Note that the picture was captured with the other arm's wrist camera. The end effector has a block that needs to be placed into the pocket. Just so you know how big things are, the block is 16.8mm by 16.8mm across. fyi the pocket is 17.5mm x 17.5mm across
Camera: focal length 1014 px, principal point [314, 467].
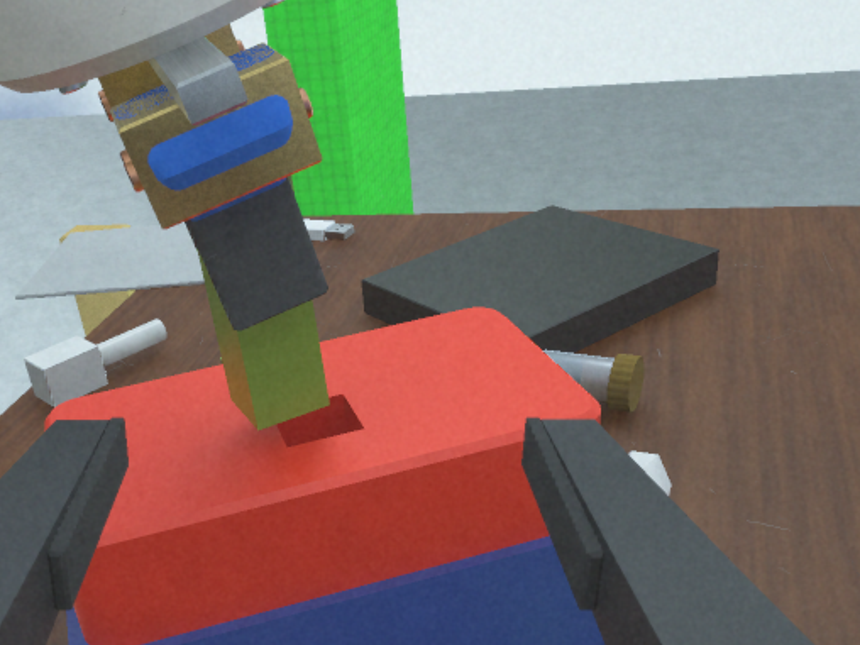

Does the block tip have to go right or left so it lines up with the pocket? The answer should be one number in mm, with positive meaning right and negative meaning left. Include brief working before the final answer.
Tip at [279, 402], pocket at [316, 419]
Gap along the axis ≈ 6.2 mm
Pushed straight in, it lands at [283, 426]
Its miss has a component of 33.2 px left
Scale that way ≈ 4.48 px/mm
Offset = 33.2 / 4.48 = 7.4 mm
So: 7.4
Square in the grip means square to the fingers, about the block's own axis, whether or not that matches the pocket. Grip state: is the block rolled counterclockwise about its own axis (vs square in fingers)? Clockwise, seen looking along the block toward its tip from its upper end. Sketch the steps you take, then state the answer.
Across its tip, its midline runs from [244, 415] to [314, 390]
Square in the fingers, that would run from [242, 412] to [316, 393]
So it's rolled about 10° counterclockwise
So: Yes
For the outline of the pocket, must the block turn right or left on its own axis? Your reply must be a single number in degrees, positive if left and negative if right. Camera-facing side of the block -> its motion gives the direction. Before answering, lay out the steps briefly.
Across its tip, its midline runs from [244, 415] to [314, 390]
Matched to the pocket, that would run from [242, 412] to [316, 393]
So it's rolled about 10° right
So: 10
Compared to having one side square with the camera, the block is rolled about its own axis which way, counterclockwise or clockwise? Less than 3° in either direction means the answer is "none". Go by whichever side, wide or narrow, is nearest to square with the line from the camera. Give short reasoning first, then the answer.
Across its tip, its midline runs from [244, 415] to [314, 390]
Square to the camera, that would run from [241, 410] to [317, 395]
So it's rolled about 17° counterclockwise
So: Counterclockwise
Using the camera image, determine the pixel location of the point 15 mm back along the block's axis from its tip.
[267, 341]
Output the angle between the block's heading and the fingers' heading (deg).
11°
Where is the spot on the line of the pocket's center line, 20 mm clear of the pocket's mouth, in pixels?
[304, 338]
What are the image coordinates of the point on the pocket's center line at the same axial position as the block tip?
[312, 395]
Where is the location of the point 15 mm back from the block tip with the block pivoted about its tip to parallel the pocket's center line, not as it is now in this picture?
[269, 341]
